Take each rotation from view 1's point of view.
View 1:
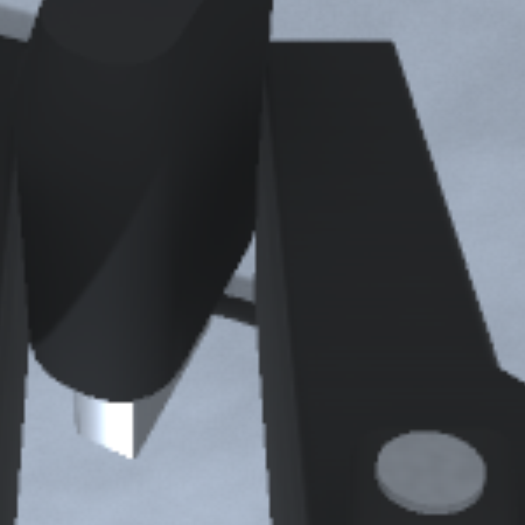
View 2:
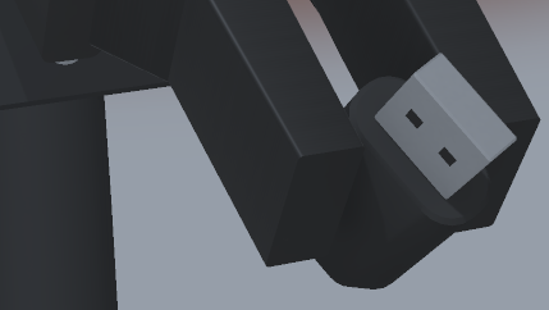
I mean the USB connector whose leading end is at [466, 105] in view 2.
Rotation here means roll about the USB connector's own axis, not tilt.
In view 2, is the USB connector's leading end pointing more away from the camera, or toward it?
Toward

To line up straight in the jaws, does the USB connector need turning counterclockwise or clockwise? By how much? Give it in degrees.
27 degrees counterclockwise
